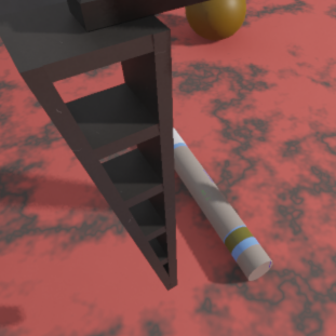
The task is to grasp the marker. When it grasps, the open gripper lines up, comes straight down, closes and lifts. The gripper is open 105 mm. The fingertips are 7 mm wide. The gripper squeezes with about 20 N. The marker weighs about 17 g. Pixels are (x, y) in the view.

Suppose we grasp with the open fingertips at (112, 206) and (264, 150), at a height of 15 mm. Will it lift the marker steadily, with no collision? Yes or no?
No
